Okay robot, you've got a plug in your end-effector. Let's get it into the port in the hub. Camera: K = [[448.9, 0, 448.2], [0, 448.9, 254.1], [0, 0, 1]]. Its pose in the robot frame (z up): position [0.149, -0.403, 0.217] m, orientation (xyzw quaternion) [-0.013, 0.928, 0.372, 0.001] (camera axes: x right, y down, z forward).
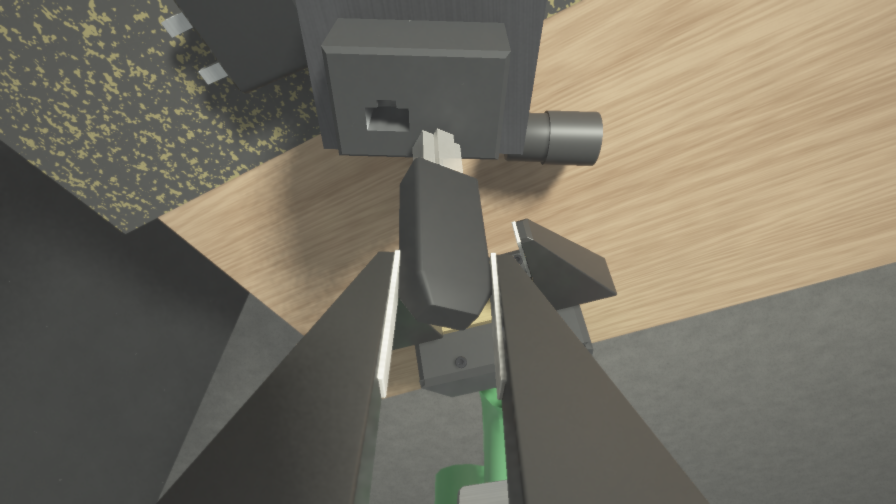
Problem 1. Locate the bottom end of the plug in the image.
(436, 145)

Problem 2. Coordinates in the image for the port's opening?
(387, 119)

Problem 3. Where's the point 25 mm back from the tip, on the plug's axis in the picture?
(440, 209)

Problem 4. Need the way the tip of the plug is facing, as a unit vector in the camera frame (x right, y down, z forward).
[-0.06, -0.78, 0.62]

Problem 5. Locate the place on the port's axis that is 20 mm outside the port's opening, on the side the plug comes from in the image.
(378, 158)

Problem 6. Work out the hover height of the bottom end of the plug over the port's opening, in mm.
1.7

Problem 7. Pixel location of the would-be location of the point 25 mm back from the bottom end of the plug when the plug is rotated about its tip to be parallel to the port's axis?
(432, 198)

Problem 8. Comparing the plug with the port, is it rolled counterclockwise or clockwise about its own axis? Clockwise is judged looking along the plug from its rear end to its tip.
clockwise

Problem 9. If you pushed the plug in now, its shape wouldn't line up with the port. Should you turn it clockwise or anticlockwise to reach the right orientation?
Turn it anticlockwise.

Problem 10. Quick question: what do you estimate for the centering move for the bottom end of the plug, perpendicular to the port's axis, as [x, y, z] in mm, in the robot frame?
[13.5, -6.6, 0.0]

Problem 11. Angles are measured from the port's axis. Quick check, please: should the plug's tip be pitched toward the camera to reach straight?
No

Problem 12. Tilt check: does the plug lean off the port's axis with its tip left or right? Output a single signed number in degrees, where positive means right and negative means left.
-5.5

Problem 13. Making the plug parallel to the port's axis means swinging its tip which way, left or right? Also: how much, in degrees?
5.5° right

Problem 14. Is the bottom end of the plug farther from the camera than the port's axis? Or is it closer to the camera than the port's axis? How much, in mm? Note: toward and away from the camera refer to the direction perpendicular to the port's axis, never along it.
4.4 mm farther

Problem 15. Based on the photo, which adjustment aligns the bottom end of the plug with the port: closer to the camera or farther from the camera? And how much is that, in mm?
4.4 mm closer

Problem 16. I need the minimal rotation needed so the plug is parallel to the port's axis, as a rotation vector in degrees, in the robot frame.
[8, 4, 0]

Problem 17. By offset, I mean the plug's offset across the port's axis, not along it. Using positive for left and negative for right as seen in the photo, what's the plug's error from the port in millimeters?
-14.3 mm

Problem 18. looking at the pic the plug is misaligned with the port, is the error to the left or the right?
to the right

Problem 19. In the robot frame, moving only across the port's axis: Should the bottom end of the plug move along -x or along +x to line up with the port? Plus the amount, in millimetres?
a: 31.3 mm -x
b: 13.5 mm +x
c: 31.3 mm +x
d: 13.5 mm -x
b
